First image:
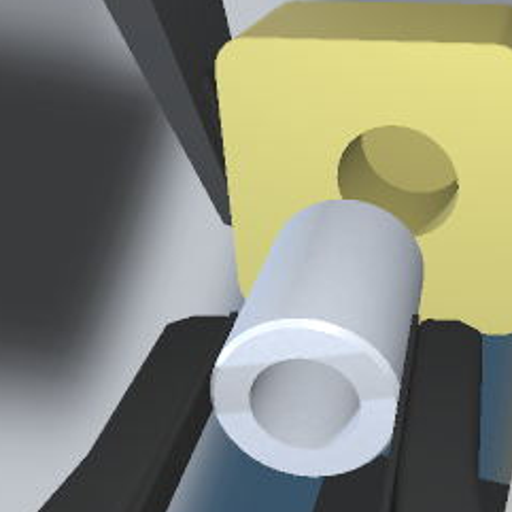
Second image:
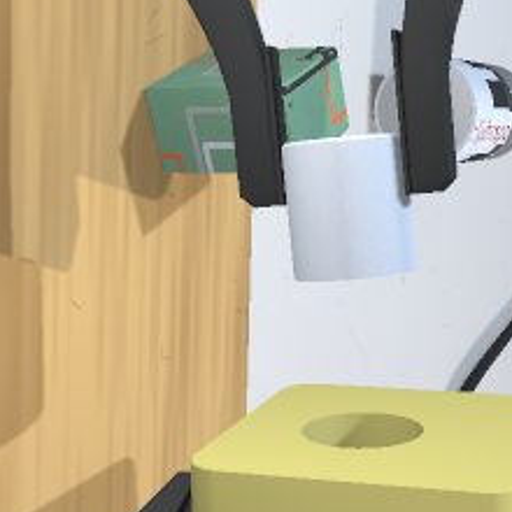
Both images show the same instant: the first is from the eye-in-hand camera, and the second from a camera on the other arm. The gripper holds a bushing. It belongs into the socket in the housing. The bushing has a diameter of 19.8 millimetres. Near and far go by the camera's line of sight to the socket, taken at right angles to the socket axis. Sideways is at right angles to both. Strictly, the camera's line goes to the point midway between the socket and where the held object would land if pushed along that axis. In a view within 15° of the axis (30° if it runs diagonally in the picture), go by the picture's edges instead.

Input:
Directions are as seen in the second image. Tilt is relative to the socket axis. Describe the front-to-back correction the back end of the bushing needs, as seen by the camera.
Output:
Leaning toward the camera

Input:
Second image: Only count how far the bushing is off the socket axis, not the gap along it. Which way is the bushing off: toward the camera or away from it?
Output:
Toward the camera, 3 mm.

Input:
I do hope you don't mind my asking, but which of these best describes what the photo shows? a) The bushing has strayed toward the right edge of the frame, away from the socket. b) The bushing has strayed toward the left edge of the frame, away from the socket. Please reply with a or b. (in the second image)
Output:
b

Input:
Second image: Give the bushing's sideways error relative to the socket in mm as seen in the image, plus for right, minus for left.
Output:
-1 mm

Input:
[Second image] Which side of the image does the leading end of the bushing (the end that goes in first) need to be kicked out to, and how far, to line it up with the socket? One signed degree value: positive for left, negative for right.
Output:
4.8°
